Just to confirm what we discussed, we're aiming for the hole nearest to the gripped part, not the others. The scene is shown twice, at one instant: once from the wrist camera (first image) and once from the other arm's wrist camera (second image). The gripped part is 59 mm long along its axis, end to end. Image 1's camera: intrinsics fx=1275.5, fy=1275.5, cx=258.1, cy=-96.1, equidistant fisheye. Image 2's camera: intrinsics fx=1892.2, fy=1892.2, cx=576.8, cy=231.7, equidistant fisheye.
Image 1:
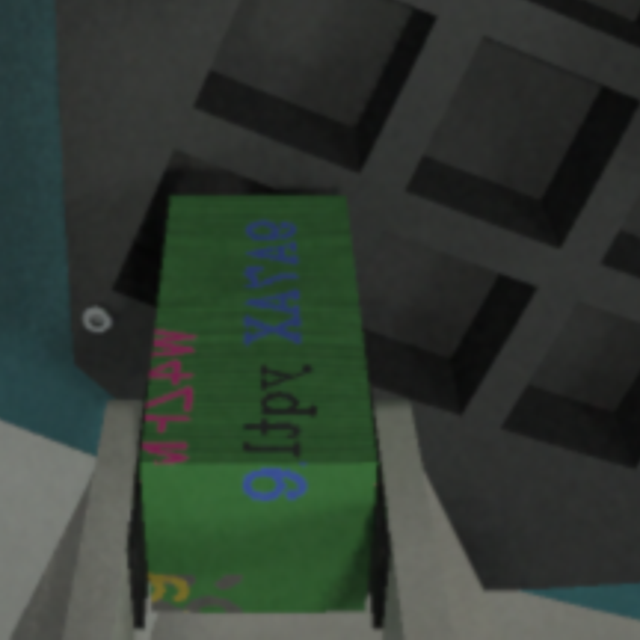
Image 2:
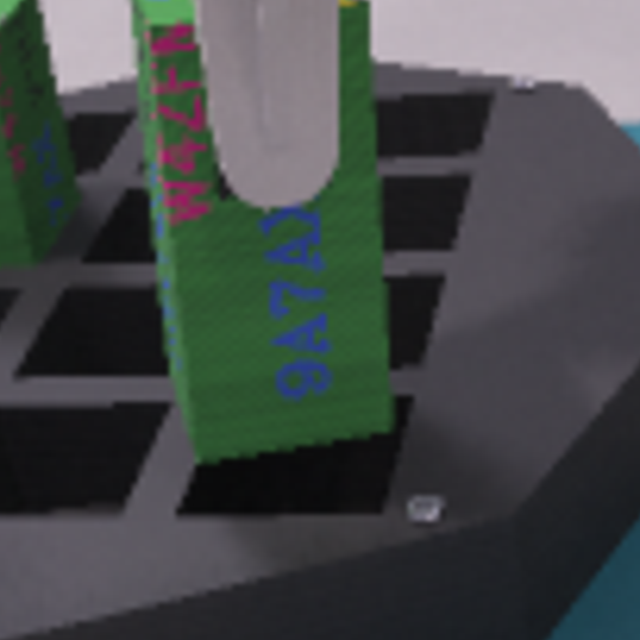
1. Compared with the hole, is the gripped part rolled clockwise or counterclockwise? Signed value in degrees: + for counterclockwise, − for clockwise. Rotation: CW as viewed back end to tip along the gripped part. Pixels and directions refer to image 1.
+23
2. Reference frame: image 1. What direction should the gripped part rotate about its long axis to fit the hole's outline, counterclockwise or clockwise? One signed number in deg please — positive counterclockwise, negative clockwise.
-23
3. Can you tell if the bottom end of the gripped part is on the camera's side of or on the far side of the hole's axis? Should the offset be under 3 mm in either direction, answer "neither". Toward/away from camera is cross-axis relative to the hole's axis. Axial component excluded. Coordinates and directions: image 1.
neither
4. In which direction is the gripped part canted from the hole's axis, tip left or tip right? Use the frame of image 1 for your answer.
Left
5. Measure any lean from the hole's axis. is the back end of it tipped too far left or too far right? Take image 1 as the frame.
right
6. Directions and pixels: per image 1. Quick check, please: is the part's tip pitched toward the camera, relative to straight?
Yes
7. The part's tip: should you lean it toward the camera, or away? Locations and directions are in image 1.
away
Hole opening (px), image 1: (223, 253)
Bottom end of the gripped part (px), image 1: (258, 267)
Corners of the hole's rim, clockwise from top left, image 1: (174, 148), (340, 213), (269, 350), (111, 290)
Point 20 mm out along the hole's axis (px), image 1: (216, 319)
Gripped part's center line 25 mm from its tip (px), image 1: (258, 367)
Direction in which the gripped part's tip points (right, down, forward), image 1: [0.00, -0.31, 0.95]
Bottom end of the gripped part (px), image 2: (277, 400)
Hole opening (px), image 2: (298, 454)
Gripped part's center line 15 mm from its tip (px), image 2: (268, 301)
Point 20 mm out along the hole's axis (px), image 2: (273, 327)
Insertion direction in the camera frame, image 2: [0.08, 0.88, 0.46]
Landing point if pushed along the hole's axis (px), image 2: (284, 434)
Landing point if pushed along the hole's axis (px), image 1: (259, 250)
